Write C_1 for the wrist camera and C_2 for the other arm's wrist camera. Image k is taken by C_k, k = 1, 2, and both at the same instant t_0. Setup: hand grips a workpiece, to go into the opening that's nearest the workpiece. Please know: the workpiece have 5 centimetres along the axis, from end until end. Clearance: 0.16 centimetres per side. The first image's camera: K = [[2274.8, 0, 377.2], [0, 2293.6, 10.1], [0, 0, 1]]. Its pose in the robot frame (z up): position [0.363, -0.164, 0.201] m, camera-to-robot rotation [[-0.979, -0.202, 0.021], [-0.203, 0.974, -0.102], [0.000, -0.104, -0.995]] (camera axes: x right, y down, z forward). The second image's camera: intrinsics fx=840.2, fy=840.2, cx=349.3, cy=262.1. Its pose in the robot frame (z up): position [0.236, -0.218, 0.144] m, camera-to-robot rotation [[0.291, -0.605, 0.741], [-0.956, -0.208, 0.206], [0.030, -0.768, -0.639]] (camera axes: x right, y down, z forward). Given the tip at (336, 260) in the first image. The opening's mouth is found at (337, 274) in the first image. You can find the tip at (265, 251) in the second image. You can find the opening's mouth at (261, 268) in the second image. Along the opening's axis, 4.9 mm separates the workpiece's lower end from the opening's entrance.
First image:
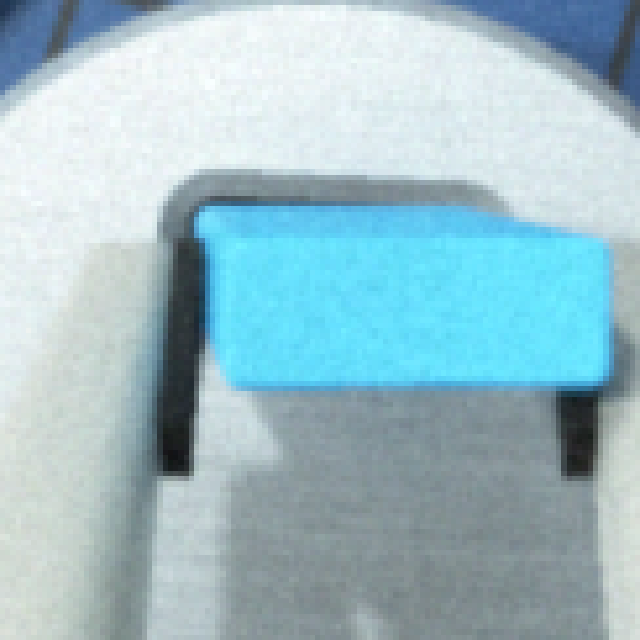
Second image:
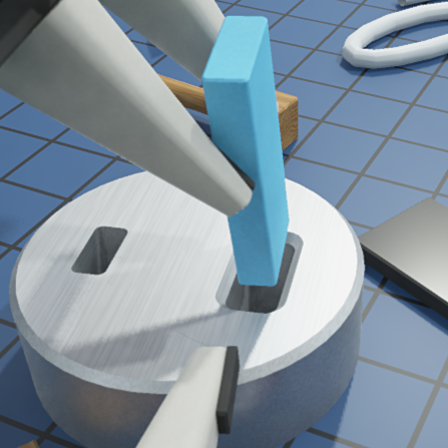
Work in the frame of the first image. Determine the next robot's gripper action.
Swing the workpiece's back end 6° to the left and 3° toward the top of the picture, pivoting on its tip. Roll it 3° clockwise, as seen from its back end. Then push it straight in.
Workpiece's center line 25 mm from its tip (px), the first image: (370, 282)
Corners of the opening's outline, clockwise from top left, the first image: (185, 192), (496, 208), (490, 356), (176, 340)
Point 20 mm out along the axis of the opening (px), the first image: (332, 277)
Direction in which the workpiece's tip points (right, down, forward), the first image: [-0.11, 0.05, 0.99]
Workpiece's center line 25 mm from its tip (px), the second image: (252, 159)
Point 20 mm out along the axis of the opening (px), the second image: (257, 193)
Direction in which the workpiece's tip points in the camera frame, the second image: [0.03, 0.70, 0.71]
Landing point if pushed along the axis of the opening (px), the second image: (266, 268)
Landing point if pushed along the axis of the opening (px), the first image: (337, 260)

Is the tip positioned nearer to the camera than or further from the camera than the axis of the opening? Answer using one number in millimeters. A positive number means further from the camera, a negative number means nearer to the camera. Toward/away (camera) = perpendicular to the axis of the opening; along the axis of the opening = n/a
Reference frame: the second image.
-0.2
